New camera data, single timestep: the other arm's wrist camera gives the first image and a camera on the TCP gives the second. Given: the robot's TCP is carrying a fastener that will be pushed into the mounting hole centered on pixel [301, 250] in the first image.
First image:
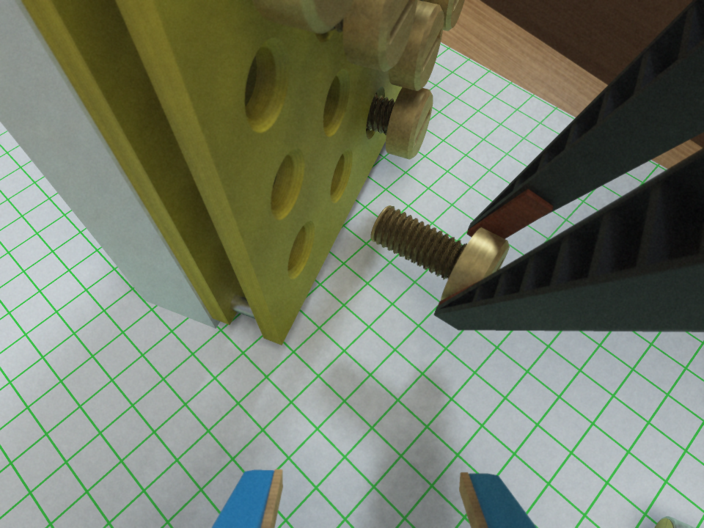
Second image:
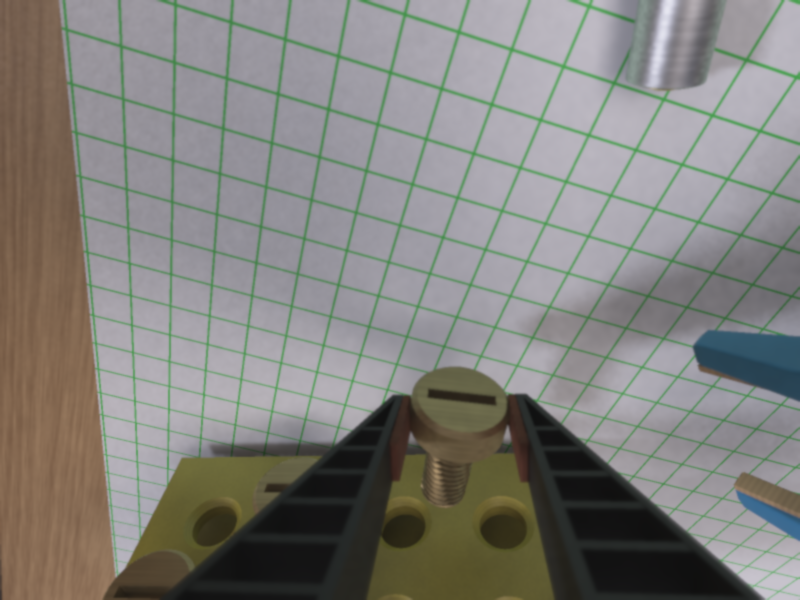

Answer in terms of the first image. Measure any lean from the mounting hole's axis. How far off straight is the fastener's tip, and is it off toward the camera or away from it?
6°, away from the camera
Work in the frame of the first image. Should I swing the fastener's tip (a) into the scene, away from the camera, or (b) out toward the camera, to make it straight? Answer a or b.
b
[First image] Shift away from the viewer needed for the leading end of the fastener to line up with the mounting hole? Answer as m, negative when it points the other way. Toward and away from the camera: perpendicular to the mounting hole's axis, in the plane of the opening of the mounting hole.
-0.007
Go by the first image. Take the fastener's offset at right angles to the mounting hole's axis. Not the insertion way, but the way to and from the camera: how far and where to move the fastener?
7 mm closer to the camera
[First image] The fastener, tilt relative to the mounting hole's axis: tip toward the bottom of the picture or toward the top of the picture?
Up
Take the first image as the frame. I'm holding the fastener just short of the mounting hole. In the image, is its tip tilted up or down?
Up
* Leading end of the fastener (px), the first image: [380, 223]
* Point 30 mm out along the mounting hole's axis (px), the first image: [402, 284]
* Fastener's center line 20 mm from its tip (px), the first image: [442, 255]
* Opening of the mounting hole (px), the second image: [503, 522]
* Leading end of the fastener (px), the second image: [442, 489]
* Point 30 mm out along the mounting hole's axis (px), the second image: [502, 453]
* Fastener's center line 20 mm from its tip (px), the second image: [453, 439]
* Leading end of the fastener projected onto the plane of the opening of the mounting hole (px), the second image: [447, 527]
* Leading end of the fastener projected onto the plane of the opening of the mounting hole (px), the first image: [324, 204]
